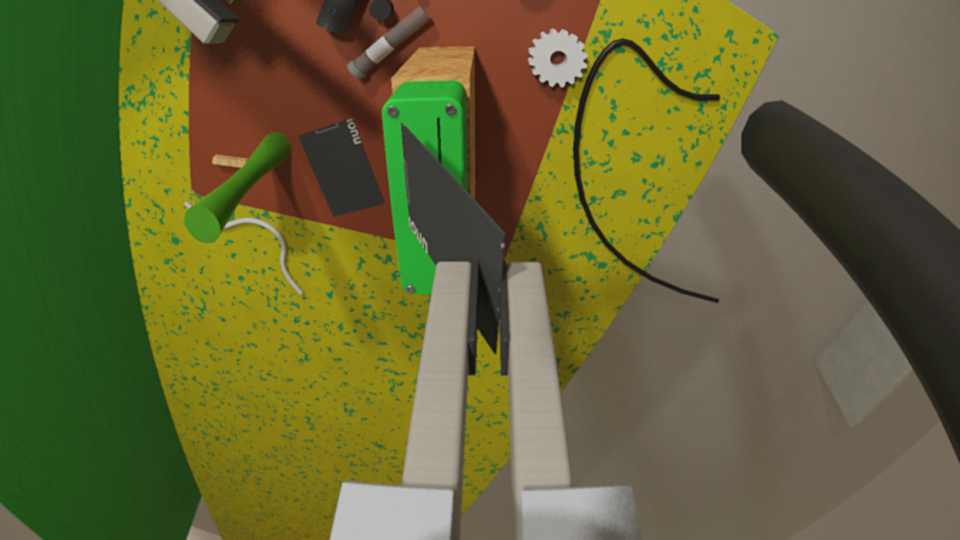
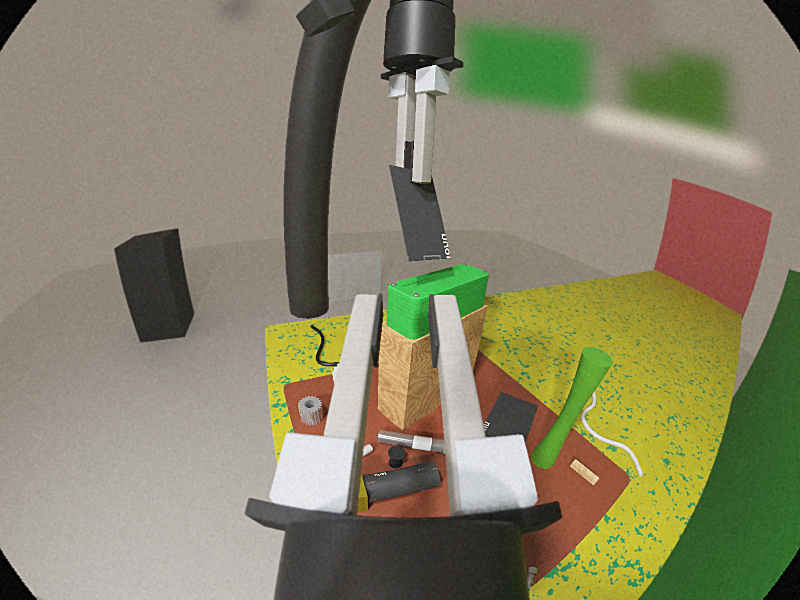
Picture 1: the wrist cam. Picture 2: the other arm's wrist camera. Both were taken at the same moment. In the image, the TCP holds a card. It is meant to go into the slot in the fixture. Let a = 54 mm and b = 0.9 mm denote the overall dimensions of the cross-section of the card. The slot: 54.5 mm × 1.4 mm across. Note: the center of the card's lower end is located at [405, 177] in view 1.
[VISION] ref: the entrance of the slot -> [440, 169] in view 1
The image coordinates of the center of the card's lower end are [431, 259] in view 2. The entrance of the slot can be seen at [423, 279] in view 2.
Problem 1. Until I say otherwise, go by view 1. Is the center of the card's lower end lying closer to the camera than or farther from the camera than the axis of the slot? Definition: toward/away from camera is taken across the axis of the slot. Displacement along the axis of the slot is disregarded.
closer
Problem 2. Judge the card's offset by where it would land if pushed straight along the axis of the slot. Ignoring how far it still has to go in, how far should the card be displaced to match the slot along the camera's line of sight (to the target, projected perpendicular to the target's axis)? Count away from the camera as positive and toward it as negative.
+2.8 mm
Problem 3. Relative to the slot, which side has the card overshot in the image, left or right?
Left
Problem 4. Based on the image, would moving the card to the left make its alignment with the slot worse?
Yes
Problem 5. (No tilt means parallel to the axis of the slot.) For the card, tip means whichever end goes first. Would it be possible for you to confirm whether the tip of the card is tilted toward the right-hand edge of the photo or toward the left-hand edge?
It is tilted toward the left-hand edge.
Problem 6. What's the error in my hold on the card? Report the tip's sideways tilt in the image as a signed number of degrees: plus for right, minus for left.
-28°
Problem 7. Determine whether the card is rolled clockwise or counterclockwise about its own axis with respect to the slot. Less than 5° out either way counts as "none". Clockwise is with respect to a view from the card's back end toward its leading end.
none
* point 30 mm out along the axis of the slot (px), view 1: [434, 196]
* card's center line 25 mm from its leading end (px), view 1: [426, 204]
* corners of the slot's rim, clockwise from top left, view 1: [436, 119], [439, 119], [444, 215], [441, 215]
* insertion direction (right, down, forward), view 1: [0.01, -0.59, 0.81]
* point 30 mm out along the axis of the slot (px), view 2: [426, 249]
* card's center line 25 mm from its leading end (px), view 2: [425, 231]
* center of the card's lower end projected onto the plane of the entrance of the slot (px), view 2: [428, 286]
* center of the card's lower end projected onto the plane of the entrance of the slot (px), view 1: [413, 156]
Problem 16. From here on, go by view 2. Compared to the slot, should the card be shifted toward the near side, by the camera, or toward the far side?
Toward the far side, 14.1 mm.
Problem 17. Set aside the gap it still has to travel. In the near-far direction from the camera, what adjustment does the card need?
Move it farther from the camera.
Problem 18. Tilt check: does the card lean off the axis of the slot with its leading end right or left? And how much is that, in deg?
17° right
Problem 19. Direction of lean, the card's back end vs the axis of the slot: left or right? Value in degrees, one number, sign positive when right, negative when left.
-17
